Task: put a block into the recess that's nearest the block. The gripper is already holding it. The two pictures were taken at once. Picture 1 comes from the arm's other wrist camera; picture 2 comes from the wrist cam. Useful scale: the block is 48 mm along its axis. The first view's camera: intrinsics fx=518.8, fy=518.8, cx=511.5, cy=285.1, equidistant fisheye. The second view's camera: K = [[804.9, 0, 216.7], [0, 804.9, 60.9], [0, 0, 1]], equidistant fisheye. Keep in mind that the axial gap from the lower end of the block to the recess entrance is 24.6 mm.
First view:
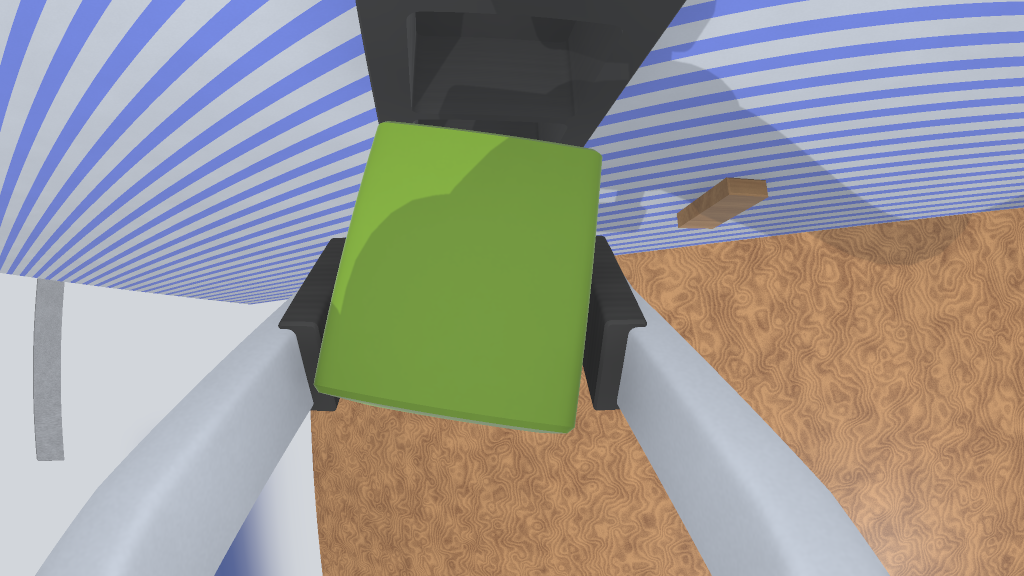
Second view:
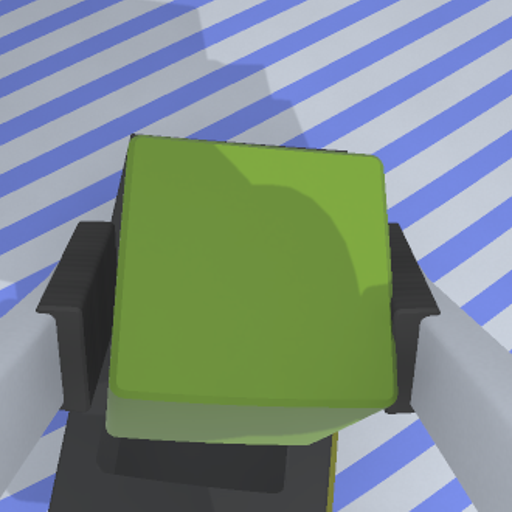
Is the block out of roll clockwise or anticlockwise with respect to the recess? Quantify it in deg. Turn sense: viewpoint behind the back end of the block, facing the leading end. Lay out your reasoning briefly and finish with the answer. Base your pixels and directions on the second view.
Across its leading end, its midline runs from (117, 336) to (309, 347)
Matched to the recess, that would run from (118, 326) to (309, 357)
So it's rolled about 6° anticlockwise
Final answer: 6 degrees anticlockwise
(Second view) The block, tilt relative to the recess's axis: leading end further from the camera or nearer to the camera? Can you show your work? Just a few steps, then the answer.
Leading end at (214, 343)
30 mm back along its center line: (239, 300)
If it were straight, that would be at (208, 277)
The difference has a component of 25.8 px nearer to the camera
At about 5.5 px/mm, that's 25.8 / 5.5 = 4.7 mm
Its back end leans asin(4.7 / 30) = 9° that way, so its leading end points further from the camera
Final answer: Further
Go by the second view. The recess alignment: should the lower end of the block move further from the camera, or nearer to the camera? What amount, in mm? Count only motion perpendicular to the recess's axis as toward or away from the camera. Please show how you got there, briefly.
The second view: leading end at (214, 343), recess at (201, 396)
The first view: leading end at (488, 183), recess at (504, 72)
Let g be the gap along the axis, d the offset away from the second view's camera, and s the offset to the right in the second view
s ≈ 4.2 mm
In the second view it looks 10.0 mm out along the axis: 0.31 g + 0.95 d - 0.04 s = 10.0
In the first view it looks 22.5 mm out along the axis: 0.85 g + 0.53 d + 0.06 s = 22.5
Solving: g = 24.5 mm, d = 2.7 mm
Final answer: 2.7 mm nearer
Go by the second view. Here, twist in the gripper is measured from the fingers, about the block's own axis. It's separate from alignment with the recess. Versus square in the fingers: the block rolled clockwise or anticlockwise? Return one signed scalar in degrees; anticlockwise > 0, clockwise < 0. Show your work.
Across its leading end, its midline runs from (117, 336) to (309, 347)
Square in the fingers, that would run from (116, 337) to (309, 346)
So it's rolled about 1° clockwise
Final answer: -1
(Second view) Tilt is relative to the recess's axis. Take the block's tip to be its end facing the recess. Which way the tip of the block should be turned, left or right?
It should be turned to the right.
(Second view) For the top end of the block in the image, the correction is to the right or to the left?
left
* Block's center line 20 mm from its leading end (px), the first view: (472, 274)
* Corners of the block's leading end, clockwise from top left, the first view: (383, 120), (598, 149), (566, 231), (410, 208)
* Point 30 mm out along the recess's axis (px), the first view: (508, 202)
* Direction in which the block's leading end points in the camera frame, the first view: [0.14, -0.95, 0.28]
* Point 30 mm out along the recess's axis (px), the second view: (193, 349)
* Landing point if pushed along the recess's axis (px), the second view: (218, 382)
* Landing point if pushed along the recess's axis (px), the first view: (487, 80)
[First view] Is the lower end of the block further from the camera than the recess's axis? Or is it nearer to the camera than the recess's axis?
Further
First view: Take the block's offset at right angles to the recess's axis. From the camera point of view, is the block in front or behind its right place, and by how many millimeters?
Behind, 3.3 mm
